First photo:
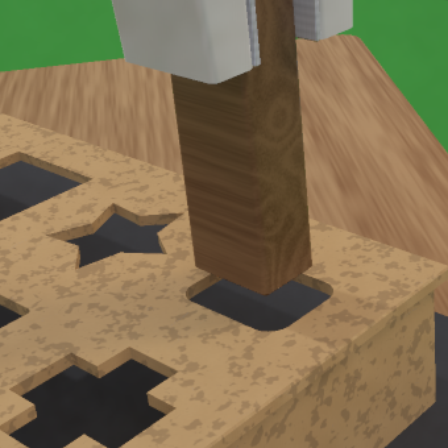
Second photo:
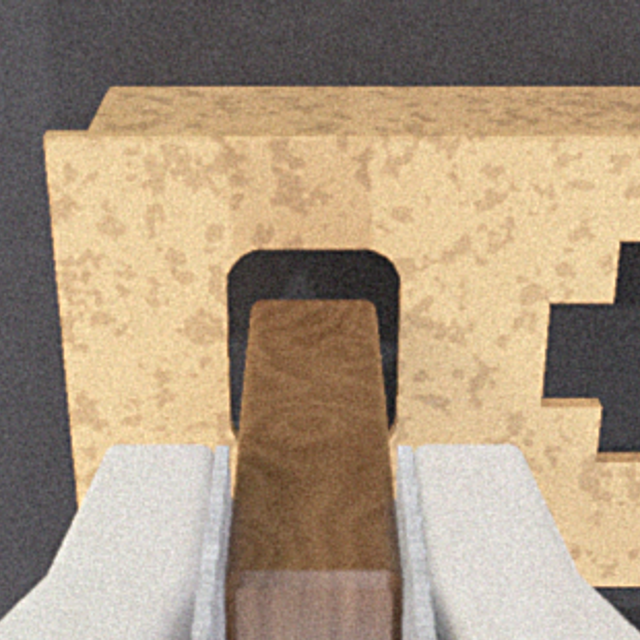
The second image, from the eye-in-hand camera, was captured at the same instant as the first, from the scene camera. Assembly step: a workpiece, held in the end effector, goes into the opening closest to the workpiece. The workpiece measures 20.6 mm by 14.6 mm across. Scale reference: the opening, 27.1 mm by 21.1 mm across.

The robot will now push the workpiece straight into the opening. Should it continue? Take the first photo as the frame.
Yes. It's lined up and straight, so push it straight in.
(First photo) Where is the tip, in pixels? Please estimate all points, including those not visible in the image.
[253, 269]
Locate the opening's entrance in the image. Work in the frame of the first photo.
[259, 291]
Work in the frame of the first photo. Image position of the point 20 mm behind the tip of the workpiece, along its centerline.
[244, 180]
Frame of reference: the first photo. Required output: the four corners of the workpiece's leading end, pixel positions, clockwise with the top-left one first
[199, 268], [242, 243], [308, 269], [266, 296]
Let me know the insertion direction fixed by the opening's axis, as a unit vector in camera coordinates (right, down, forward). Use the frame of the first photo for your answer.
[0.04, 0.90, 0.43]
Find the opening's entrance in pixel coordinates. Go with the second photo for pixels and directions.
[313, 355]
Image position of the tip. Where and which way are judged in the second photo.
[313, 379]
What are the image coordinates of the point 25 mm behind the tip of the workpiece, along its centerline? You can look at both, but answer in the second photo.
[313, 472]
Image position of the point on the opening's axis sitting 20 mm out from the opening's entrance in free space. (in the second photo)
[313, 424]
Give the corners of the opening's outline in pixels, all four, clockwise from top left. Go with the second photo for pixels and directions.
[224, 248], [402, 248], [396, 455], [230, 455]
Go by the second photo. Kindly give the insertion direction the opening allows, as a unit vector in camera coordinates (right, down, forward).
[0.00, -0.52, 0.85]
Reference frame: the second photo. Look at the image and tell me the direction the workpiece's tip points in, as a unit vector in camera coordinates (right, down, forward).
[0.00, -0.52, 0.85]
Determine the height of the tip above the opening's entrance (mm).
5.1
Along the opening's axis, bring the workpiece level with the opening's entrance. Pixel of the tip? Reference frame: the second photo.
[313, 362]
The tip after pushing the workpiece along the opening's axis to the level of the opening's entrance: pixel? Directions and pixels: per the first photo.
[256, 290]
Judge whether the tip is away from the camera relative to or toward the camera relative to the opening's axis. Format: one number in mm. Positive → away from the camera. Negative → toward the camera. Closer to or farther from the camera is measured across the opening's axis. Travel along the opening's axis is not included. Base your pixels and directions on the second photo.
0.9
